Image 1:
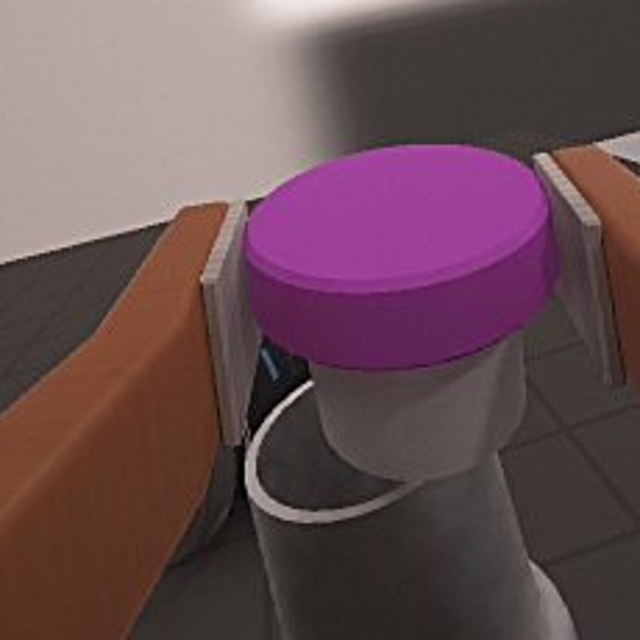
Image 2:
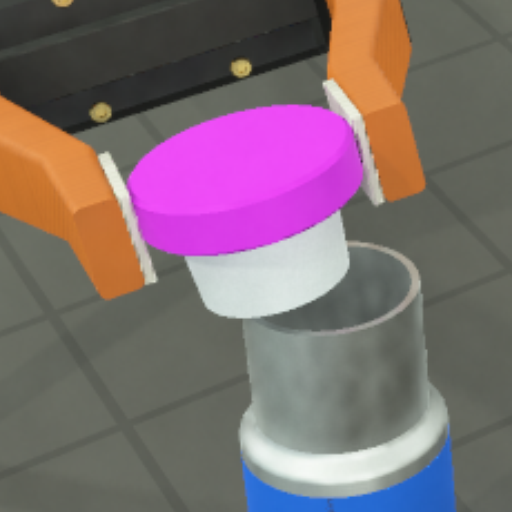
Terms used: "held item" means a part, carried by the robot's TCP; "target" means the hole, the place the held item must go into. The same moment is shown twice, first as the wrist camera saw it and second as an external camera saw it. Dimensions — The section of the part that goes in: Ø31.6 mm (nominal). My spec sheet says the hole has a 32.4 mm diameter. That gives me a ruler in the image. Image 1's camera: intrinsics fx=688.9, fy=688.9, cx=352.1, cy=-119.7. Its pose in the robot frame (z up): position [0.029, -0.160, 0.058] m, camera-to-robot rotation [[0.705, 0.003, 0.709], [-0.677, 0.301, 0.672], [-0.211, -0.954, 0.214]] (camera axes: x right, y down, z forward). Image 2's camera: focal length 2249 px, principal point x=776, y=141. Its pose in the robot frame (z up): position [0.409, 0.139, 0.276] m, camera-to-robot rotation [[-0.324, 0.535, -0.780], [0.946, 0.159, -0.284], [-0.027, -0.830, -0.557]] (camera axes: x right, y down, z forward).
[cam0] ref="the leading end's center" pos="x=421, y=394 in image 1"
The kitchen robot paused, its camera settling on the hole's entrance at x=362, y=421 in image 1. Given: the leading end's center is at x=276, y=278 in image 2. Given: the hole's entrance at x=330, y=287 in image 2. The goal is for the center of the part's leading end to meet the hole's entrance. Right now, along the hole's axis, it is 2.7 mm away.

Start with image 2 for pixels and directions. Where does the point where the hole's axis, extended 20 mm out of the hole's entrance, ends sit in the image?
x=321, y=200

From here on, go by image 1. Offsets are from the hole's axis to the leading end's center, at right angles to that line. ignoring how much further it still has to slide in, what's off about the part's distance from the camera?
it's too close

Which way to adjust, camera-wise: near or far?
Far.

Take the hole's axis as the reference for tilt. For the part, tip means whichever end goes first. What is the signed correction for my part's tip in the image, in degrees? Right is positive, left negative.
7°

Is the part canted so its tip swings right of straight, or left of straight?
Left

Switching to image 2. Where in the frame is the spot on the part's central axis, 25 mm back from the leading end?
x=243, y=168

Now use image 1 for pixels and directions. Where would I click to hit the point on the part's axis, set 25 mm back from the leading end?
x=396, y=219

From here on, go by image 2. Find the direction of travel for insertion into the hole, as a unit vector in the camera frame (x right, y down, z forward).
[-0.01, 0.88, 0.47]

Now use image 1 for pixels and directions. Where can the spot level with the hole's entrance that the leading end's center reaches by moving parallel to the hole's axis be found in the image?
x=427, y=414

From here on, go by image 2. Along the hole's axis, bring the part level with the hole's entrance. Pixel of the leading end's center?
x=277, y=290

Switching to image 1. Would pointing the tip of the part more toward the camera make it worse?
No

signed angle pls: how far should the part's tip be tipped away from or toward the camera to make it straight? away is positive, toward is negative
-7°

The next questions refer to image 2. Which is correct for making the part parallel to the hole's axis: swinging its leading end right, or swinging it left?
left

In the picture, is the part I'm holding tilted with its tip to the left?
No
